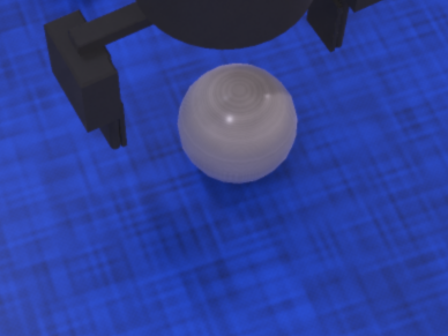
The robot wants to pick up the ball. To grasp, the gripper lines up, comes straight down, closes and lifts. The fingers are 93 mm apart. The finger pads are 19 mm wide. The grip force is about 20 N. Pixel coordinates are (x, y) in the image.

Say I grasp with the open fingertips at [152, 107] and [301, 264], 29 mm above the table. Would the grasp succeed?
No
